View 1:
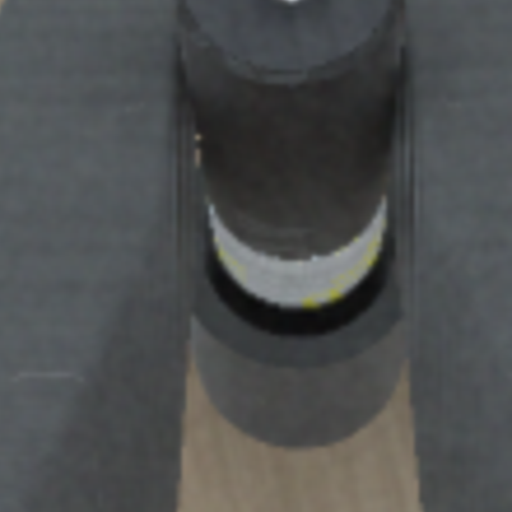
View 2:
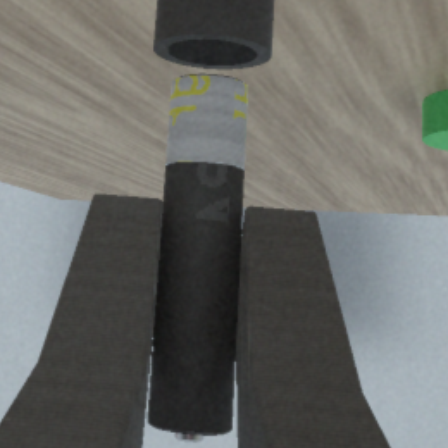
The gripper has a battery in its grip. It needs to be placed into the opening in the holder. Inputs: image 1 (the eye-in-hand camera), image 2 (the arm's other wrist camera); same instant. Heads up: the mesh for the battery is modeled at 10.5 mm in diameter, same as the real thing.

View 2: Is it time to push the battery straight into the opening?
Yes. It's lined up and straight, so guide it straight in.
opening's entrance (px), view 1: (298, 241)
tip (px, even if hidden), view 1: (298, 223)
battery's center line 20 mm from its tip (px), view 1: (294, 128)
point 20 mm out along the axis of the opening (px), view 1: (297, 151)
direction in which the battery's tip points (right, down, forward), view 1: [0.03, 0.38, 0.93]
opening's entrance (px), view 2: (211, 53)
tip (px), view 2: (209, 83)
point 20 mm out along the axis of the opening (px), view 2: (202, 198)
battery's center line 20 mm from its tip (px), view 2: (201, 231)
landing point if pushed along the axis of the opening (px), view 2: (211, 53)
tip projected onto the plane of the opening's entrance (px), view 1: (298, 240)
